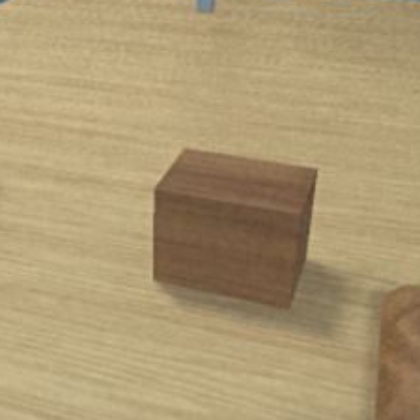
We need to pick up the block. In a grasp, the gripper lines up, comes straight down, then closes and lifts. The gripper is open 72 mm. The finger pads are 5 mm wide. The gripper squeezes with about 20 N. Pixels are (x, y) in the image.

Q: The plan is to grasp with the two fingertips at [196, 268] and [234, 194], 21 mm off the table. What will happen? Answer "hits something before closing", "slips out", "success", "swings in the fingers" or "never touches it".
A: success
